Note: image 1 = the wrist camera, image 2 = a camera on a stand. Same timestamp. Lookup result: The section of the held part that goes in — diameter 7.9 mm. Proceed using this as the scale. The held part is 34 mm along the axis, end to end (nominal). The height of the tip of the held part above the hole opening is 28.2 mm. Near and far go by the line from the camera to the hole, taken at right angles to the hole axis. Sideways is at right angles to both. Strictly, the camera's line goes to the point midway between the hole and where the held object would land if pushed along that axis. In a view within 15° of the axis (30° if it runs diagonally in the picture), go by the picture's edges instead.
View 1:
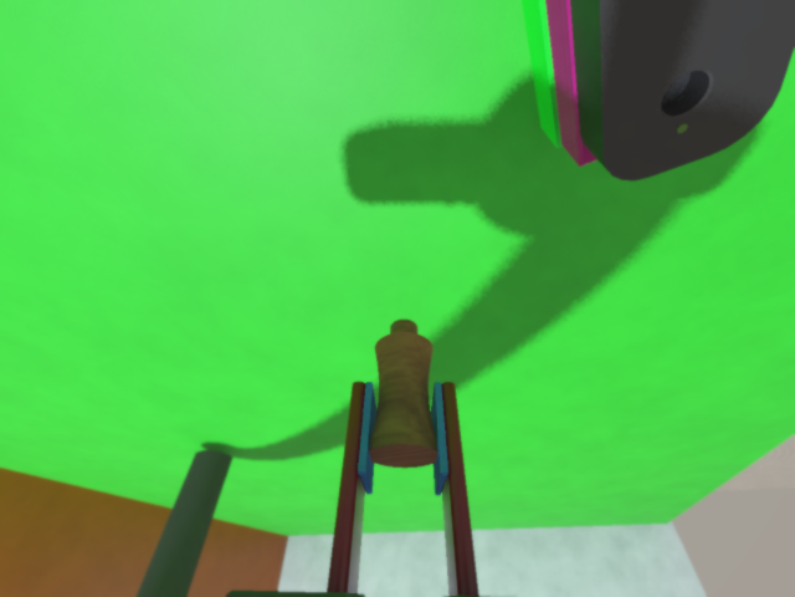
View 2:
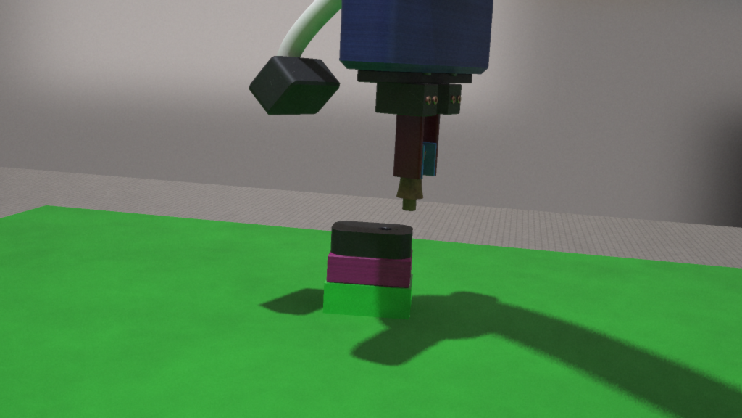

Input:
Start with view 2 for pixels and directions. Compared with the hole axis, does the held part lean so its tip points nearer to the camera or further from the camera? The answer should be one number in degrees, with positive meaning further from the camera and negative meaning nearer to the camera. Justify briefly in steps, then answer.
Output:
If it were straight, the held part would be seen about 80° from end-on
It's seen about 80° from end-on
Its rear end leans 80 - 80 = 0°
Answer: 0
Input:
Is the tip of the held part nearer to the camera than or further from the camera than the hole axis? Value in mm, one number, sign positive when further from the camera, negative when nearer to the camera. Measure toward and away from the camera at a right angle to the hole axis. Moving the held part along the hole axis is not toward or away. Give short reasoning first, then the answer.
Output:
View 2: tip at (409, 209), hole at (385, 228)
View 1: tip at (403, 327), hole at (686, 95)
Let g be the gap along the axis, d the offset away from view 2's camera, and s the offset to the right in view 2
s ≈ 14.2 mm
In view 2 it looks 11.6 mm out along the axis: 0.98 g + 0.2 d = 11.6
In view 1 it looks 67.9 mm across the axis (down is positive): -0.74 d + 0.67 s = 67.9
Solving: g = 27.9 mm, d = -78.9 mm
Answer: -78.9
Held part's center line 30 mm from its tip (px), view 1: (403, 436)
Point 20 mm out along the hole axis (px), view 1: (750, 128)
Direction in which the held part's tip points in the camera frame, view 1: [0.02, -0.73, 0.68]
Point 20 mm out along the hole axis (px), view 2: (386, 199)
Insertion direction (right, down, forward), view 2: [-0.05, 0.98, 0.17]
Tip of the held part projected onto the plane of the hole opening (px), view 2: (406, 257)
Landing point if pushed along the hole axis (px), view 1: (404, 261)
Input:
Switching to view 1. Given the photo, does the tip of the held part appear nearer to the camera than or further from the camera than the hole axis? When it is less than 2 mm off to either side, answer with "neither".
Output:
Further
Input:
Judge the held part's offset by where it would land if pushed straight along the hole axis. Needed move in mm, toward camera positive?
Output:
6.0 mm
